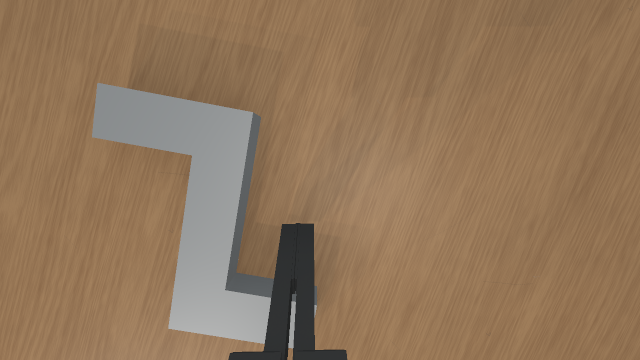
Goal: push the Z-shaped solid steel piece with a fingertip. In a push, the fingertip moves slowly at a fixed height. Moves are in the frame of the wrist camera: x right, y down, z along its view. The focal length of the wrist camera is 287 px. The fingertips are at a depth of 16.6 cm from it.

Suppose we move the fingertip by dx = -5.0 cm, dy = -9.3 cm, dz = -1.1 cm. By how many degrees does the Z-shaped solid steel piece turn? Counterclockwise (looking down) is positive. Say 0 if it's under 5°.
18

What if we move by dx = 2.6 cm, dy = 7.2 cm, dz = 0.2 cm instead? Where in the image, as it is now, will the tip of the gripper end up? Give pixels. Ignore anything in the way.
(342, 351)

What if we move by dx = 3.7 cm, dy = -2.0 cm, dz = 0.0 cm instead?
(362, 195)
